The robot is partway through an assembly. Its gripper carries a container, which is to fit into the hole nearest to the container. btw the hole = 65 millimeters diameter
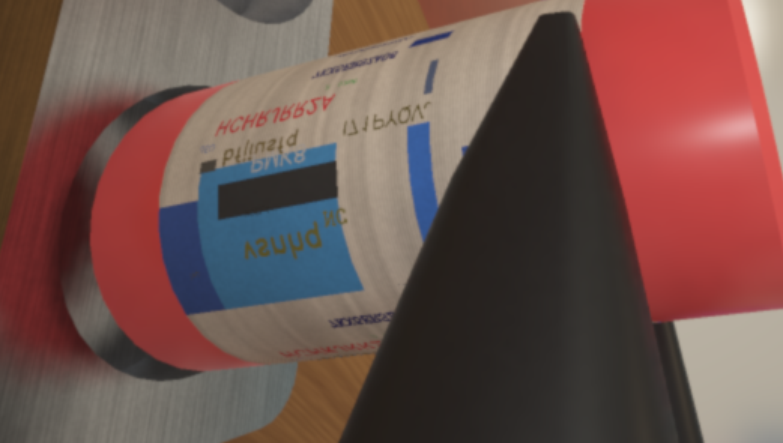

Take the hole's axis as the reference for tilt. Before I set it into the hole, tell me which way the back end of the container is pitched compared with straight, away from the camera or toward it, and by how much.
Toward the camera by 6°
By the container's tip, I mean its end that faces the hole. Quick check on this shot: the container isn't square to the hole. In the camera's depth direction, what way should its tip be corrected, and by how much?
Toward the camera, 6°
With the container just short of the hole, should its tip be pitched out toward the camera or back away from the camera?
Out toward the camera
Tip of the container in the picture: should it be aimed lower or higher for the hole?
higher
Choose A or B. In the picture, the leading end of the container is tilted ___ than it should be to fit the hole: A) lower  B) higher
A
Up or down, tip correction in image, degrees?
Up 5°
